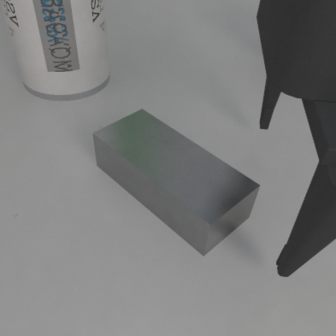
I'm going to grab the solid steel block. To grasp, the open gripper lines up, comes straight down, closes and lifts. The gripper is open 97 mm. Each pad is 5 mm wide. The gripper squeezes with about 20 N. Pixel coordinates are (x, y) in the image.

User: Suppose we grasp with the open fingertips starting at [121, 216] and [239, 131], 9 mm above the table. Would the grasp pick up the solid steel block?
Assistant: Yes.
